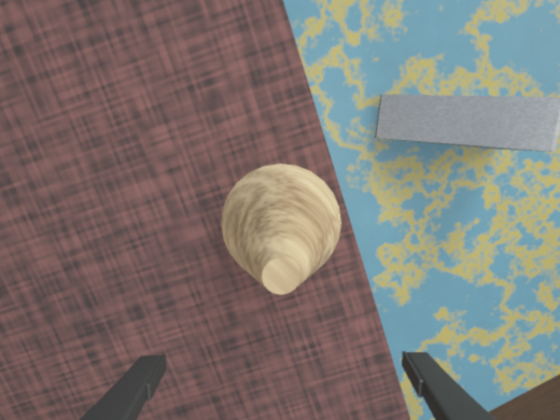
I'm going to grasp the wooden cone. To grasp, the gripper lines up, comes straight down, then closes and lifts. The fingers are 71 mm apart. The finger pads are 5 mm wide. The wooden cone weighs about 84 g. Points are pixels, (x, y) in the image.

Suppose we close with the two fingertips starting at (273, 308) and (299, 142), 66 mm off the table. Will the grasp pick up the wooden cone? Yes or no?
Yes
